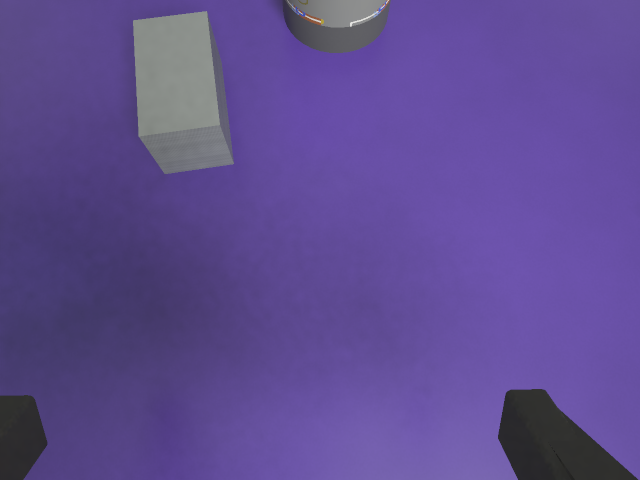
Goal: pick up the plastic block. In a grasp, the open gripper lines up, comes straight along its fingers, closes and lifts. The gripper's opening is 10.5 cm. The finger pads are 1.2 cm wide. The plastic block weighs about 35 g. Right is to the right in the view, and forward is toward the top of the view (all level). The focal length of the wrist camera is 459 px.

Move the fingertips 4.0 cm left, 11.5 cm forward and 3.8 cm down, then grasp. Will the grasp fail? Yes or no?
No

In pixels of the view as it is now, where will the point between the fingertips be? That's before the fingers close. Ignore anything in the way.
(186, 94)

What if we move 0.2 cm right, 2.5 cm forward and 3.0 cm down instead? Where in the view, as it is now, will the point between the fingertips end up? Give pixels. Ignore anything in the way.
(289, 326)

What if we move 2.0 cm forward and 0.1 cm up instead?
(275, 329)

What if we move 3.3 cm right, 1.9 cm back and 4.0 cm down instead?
(392, 477)
